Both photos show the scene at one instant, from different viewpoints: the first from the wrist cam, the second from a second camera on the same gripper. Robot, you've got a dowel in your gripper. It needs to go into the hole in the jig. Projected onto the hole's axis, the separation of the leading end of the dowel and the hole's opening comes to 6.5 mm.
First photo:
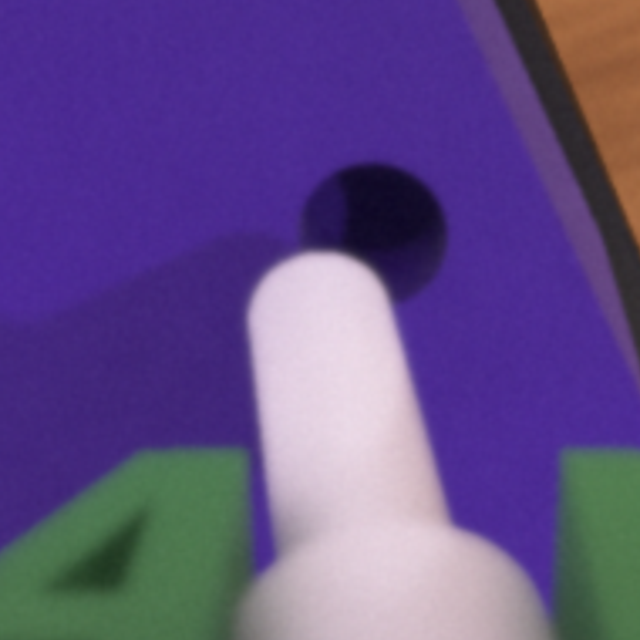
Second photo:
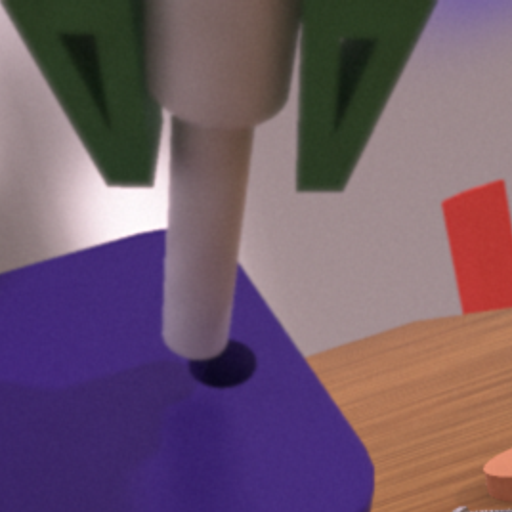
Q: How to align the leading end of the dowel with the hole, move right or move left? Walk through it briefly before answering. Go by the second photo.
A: Tip at (195, 334), hole at (222, 363)
Gap along the axis ≈ 6.5 mm
Pushed straight in, it lands at (198, 376)
Its miss has a component of 24.4 px left
Scale that way ≈ 7.9 px/mm
Offset = 24.4 / 7.9 = 3.1 mm
=> right
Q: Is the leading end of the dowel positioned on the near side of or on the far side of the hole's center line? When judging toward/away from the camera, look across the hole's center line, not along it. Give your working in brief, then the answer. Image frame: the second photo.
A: The second photo: tip at (195, 334), hole at (222, 363)
The first photo: tip at (319, 318), hole at (372, 237)
Let g be the gap along the axis, d the offset away from the second photo's camera, and s the offset to the right in the second photo
s ≈ -3.1 mm
In the second photo it looks 3.4 mm out along the axis: 0.74 g + 0.68 d + 0.01 s = 3.4
In the first photo it looks 4.6 mm out along the axis: 0.34 g - 0.93 d - 0.15 s = 4.6
Solving: g = 6.5 mm, d = -2.1 mm
=> near side
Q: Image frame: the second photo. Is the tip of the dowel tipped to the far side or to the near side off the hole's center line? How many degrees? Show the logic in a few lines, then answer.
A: If it were straight, the dowel would be seen about 49° from end-on
It's seen about 45° from end-on
Its tail end leans 49 - 45 = 4° to the near side, so its tip points to the far side
=> far side, 4 degrees
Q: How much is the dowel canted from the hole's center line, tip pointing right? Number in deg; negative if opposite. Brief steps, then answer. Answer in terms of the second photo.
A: Tip at (195, 334)
30 mm back along its center line: (216, 80)
If it were straight, that would be at (173, 63)
The difference has a component of 41.7 px right
At about 11.18 px/mm, that's 41.7 / 11.18 = 3.7 mm
Its tail end leans asin(3.7 / 30) = 7° that way, so its tip points left
=> -7
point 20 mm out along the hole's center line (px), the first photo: (365, 384)
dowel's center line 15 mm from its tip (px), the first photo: (347, 460)
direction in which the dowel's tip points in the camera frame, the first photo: [-0.13, -0.60, 0.79]
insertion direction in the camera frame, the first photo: [0.00, -0.55, 0.84]
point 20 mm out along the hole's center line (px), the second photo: (215, 217)
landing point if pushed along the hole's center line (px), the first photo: (324, 275)
